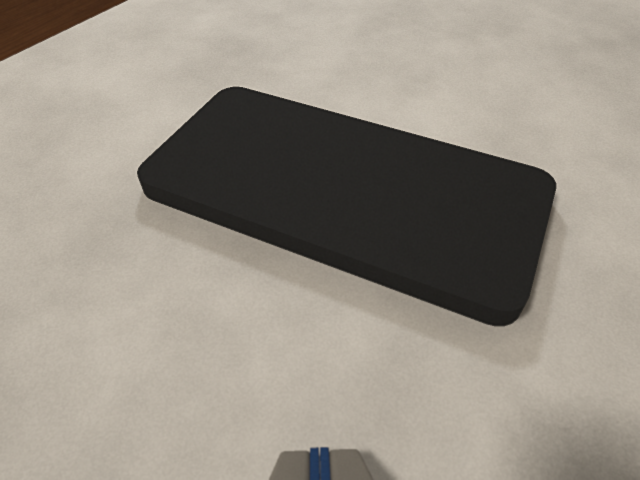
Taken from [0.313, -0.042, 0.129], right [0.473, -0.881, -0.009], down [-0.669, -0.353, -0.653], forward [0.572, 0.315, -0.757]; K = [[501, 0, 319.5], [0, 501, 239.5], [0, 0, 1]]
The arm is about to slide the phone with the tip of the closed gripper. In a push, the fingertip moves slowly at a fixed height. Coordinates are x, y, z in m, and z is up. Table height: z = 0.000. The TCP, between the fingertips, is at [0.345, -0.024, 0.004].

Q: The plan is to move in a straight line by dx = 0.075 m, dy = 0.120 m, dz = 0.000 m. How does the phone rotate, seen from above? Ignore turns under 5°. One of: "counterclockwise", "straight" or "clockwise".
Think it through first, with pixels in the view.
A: The push goes from [319, 466] to [142, 141].
In the view, it goes mostly up.
The center of mass is at [342, 183].
The push's line passes left of the center of mass.
Pushing up, left of the center of mass, turns it clockwise.
Answer: clockwise
